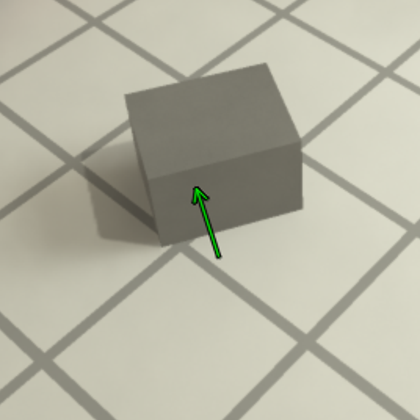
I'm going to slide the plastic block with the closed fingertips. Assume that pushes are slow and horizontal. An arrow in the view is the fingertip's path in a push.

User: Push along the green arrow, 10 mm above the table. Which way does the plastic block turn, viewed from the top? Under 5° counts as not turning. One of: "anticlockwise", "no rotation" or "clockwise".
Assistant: clockwise
